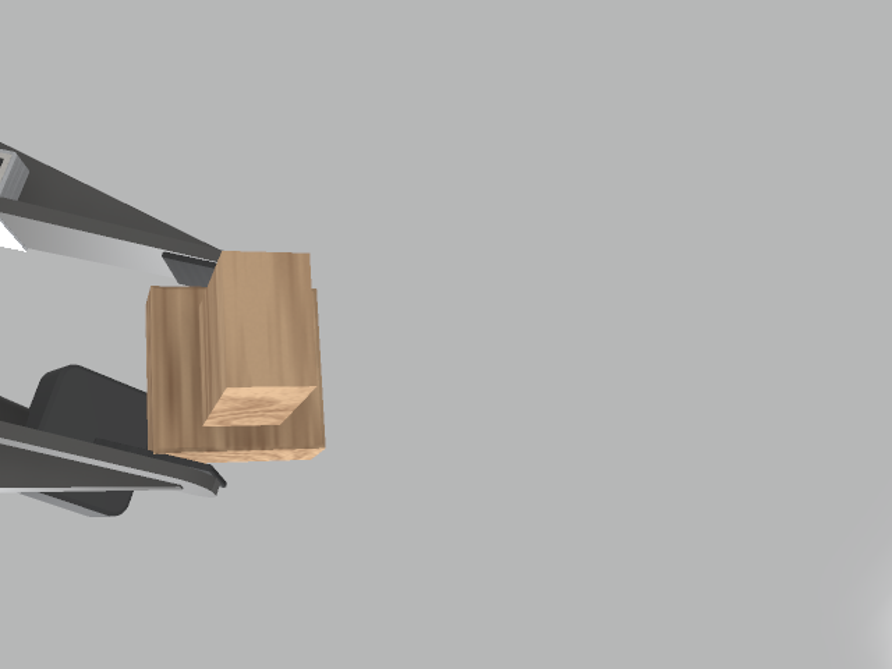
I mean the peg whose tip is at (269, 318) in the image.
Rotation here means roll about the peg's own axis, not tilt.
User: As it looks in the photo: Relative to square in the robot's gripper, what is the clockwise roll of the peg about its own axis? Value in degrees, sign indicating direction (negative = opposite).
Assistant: -19
